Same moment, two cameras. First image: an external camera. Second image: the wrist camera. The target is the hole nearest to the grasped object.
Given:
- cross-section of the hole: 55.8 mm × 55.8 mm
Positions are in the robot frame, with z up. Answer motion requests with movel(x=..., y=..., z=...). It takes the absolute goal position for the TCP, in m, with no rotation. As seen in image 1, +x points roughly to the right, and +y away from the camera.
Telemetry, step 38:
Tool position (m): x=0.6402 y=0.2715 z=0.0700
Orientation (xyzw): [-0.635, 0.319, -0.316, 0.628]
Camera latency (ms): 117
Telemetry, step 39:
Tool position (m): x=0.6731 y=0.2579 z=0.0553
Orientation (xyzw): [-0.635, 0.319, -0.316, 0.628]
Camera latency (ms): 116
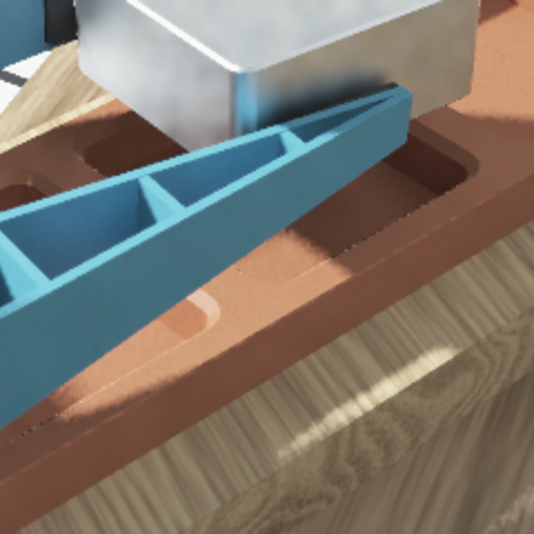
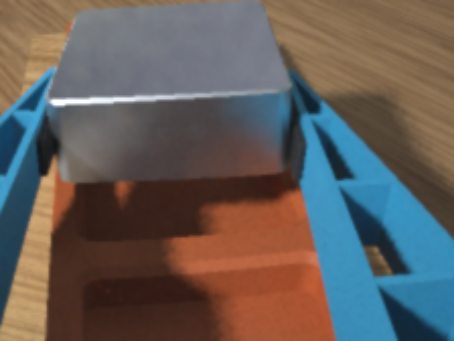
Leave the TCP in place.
movel(x=0.6731, y=0.2579, z=0.0553)
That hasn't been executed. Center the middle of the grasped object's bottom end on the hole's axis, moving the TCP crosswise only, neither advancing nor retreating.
movel(x=0.6747, y=0.2562, z=0.0553)
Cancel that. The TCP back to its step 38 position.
movel(x=0.6402, y=0.2715, z=0.0700)
